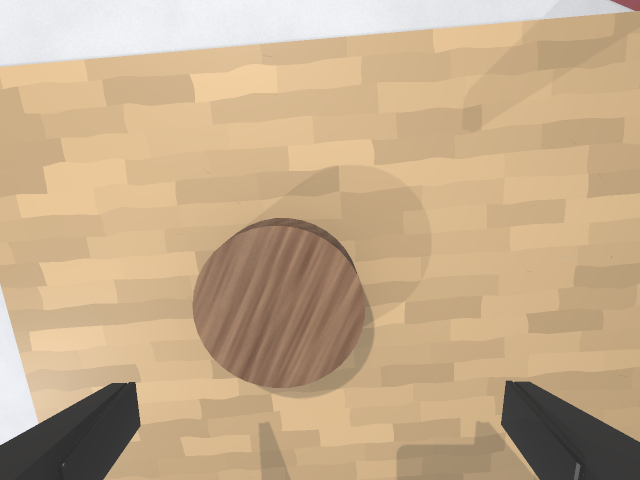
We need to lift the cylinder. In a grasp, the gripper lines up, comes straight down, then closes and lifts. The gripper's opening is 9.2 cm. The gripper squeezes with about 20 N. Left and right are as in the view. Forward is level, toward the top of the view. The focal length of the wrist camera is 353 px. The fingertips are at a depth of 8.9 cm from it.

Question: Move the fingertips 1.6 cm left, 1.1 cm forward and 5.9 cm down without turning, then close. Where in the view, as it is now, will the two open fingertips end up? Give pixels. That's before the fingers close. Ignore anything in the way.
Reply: (169, 285) and (393, 284)

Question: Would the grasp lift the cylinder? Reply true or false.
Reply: true

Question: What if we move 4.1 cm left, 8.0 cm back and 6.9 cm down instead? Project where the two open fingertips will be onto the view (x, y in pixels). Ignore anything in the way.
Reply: (142, 456) and (330, 456)

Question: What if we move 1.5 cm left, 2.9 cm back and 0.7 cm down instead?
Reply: (110, 476) and (429, 475)
